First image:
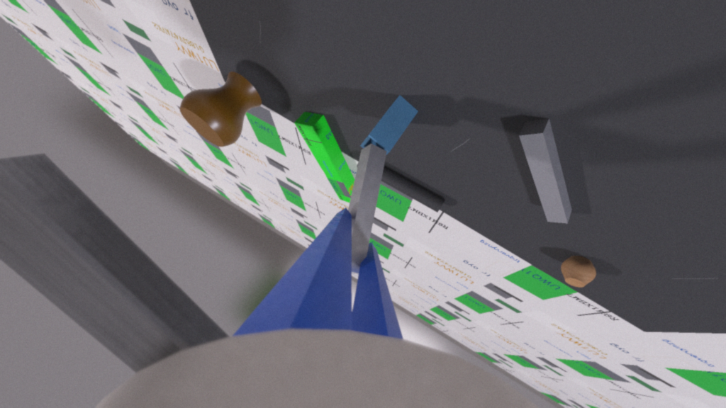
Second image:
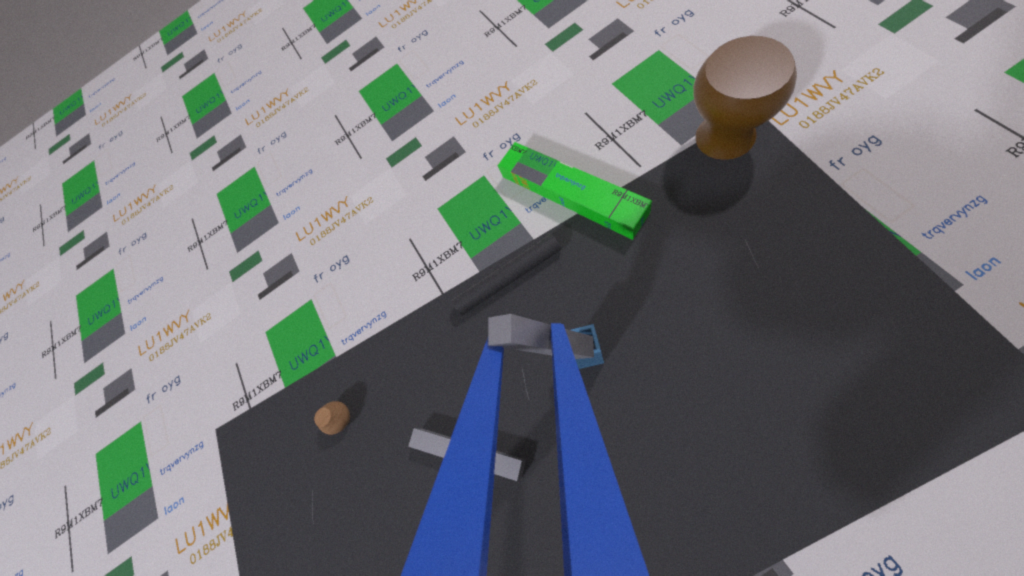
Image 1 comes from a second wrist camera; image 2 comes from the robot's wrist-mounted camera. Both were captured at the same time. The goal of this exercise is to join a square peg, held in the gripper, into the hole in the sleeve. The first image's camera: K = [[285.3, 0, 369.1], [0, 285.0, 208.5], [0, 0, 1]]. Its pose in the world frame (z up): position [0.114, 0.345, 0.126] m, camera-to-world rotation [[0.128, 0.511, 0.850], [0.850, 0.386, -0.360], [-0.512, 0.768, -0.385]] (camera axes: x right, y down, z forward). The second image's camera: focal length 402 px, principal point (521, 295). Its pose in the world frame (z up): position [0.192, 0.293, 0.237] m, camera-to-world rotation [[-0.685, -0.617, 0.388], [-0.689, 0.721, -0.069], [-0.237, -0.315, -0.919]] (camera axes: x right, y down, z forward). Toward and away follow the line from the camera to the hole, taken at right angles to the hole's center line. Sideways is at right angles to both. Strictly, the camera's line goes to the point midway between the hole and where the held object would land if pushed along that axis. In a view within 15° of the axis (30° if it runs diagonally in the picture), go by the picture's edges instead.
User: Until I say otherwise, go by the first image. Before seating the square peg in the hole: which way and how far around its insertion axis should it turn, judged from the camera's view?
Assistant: counterclockwise 12°

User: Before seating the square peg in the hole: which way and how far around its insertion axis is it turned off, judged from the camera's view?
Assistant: clockwise 12°

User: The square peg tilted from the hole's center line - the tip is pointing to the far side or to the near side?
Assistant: Near side

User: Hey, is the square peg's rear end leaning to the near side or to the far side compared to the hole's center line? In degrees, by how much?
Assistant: Far side, 2°

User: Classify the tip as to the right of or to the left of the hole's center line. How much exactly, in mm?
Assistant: 0 mm

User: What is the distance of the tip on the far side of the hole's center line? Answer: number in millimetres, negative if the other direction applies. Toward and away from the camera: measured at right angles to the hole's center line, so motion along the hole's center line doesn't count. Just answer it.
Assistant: -4

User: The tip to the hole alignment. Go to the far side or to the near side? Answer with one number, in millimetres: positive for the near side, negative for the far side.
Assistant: -4

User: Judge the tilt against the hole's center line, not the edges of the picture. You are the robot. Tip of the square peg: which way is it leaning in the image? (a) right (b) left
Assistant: b
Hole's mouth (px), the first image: (374, 148)
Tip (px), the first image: (373, 150)
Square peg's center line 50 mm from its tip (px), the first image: (355, 238)
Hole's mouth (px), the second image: (582, 341)
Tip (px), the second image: (583, 347)
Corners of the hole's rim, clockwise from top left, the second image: (570, 333), (590, 328), (595, 348), (574, 353)
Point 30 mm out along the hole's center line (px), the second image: (576, 326)
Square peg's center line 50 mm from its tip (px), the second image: (526, 335)
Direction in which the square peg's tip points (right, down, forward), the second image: [0.58, 0.20, 0.79]
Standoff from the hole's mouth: 4 mm
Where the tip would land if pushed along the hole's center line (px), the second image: (584, 349)
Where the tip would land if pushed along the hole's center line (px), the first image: (377, 145)

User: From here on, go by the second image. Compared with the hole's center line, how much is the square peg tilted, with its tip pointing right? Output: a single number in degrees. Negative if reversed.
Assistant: 22
